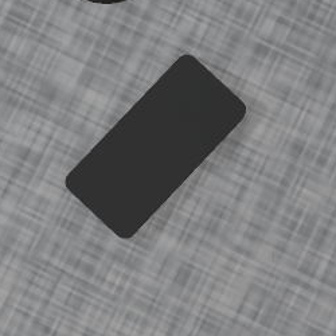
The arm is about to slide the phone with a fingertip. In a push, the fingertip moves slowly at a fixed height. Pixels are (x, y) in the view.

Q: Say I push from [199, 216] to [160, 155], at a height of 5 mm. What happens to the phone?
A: It slides along with almost no turn.
